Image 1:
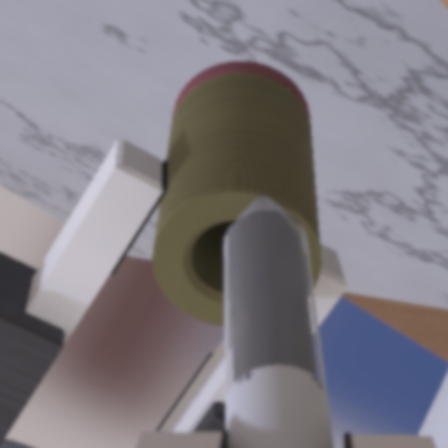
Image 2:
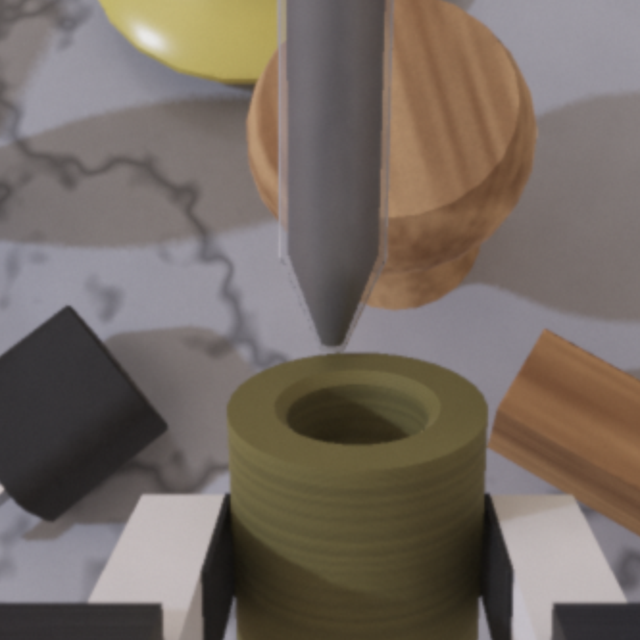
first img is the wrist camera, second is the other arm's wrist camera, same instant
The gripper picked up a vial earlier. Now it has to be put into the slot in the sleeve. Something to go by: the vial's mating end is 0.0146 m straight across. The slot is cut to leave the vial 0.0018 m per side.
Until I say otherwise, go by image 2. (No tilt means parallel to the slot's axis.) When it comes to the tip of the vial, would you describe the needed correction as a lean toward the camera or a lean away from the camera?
Away
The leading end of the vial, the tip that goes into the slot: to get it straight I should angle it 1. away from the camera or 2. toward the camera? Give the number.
1
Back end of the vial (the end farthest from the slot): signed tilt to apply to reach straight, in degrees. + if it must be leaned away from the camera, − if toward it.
-2°
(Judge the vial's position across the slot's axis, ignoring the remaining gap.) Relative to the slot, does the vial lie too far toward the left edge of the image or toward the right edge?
It lies too far toward the left edge.
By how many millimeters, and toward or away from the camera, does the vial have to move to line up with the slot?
15.1 mm toward the camera.
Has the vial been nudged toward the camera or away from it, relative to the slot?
Away from it
